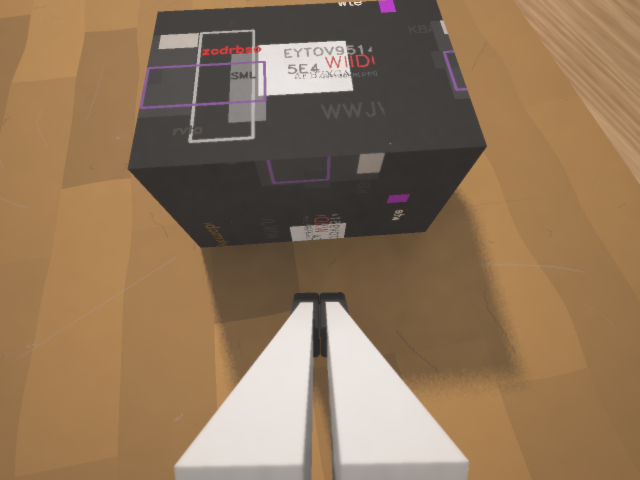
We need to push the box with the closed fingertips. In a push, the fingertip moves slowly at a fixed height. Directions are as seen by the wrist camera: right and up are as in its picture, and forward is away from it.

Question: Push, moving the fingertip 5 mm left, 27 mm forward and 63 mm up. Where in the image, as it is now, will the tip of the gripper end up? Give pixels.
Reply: (309, 174)

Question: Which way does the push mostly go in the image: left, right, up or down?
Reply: up

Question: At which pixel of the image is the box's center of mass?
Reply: (307, 134)

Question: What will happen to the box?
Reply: It slides along with almost no turn.

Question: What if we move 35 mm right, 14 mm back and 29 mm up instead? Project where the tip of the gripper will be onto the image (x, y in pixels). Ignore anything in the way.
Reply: (406, 239)

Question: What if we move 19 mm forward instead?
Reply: (319, 297)

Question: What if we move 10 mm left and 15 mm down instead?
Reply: (295, 339)

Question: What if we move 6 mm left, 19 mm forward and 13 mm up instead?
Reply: (307, 271)

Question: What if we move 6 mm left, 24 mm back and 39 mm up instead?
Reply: (301, 210)

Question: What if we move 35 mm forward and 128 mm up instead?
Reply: (319, 58)
